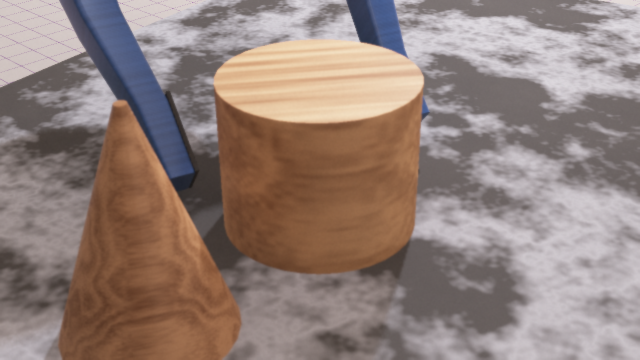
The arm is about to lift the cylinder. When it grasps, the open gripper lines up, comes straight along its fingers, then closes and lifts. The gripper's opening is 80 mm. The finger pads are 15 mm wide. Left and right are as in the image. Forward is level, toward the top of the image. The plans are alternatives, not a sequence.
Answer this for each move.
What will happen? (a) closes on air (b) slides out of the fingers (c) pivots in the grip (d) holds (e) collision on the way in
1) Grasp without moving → b
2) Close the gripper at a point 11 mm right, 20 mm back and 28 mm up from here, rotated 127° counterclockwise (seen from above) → d
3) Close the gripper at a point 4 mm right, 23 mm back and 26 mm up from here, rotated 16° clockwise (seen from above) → d
